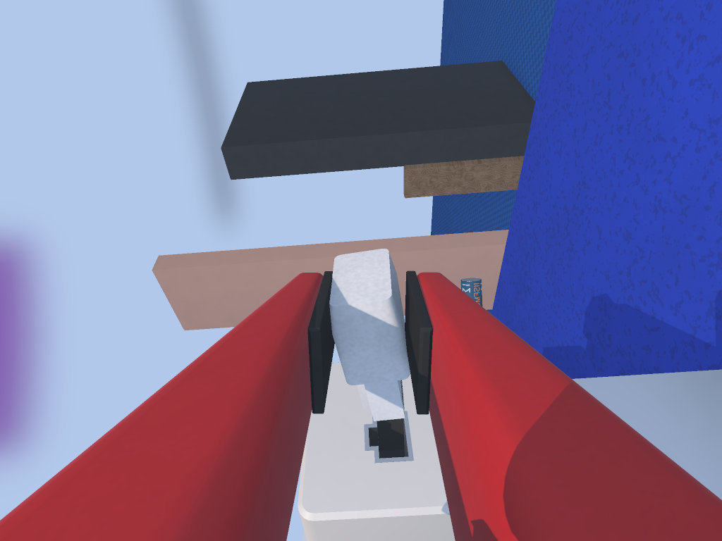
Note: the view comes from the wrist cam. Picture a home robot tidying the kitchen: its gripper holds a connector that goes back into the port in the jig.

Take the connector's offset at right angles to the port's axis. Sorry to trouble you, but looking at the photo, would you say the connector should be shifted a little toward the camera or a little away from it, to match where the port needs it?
away

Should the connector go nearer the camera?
No

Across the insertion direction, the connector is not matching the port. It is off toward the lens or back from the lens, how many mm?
Toward the lens, 2.2 mm.

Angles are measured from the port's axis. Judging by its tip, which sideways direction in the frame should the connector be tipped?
Left

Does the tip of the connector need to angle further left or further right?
Further left

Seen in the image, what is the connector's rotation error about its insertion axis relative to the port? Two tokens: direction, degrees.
clockwise 2.3
